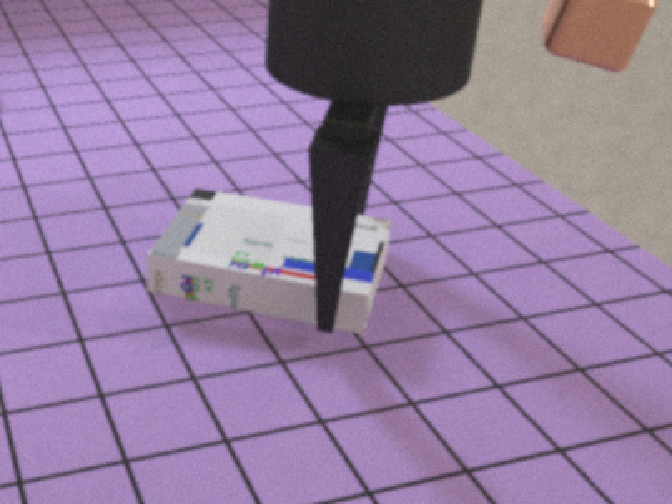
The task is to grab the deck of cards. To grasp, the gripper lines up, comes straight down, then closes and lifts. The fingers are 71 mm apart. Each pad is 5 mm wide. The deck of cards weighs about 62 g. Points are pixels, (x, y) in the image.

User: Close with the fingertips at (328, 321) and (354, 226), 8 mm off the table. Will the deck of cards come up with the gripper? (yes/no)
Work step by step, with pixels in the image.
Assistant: Way in: clear.
The fingers overlap it by 9 mm from their tips.
Width at the pads: 57 mm
Once gripped, the pads press on it head-on.
Weight: about 62 g
Center of mass: (271, 254), 28 mm horizontally from the middle of where it's gripped
The pads can hold that.
Answer: yes
